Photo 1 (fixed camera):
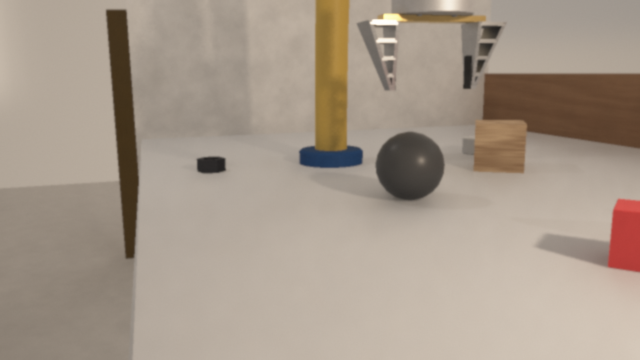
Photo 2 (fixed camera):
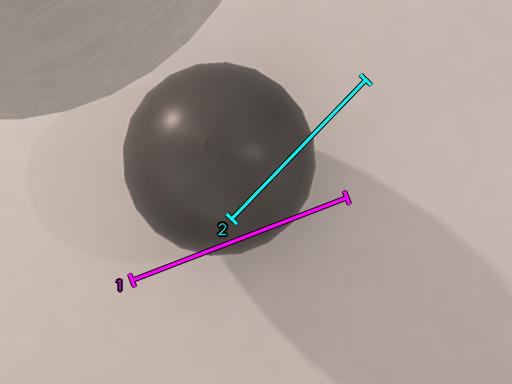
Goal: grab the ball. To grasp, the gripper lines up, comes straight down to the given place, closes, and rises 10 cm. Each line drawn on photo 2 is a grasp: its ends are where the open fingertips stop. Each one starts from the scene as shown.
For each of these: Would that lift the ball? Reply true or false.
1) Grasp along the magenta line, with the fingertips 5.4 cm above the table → false
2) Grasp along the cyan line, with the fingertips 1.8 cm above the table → false
